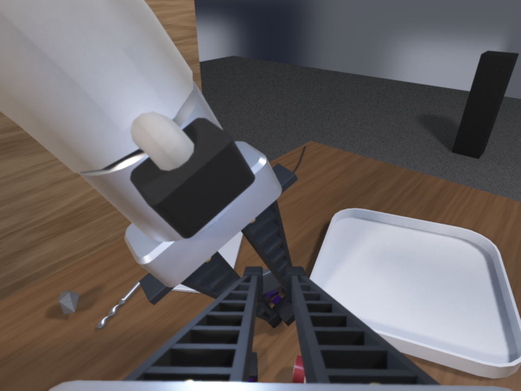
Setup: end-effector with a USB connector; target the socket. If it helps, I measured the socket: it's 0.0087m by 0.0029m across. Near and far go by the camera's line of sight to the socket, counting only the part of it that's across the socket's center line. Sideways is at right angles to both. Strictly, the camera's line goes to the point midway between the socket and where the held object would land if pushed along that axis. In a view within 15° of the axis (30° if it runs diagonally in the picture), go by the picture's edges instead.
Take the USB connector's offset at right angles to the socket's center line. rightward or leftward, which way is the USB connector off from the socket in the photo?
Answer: leftward
